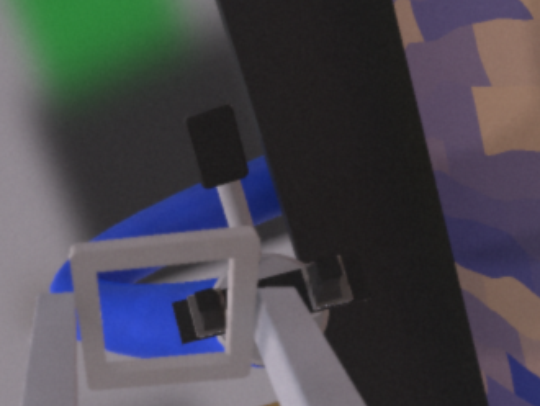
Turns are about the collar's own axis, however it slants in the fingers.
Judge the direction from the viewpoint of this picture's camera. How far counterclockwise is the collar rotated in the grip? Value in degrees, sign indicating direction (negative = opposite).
+5

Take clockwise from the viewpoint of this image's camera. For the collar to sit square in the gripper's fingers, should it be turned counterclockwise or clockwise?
Clockwise

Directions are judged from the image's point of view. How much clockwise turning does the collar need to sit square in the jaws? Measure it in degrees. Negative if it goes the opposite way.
+5

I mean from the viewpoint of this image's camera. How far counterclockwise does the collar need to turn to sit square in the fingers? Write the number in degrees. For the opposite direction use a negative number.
-5
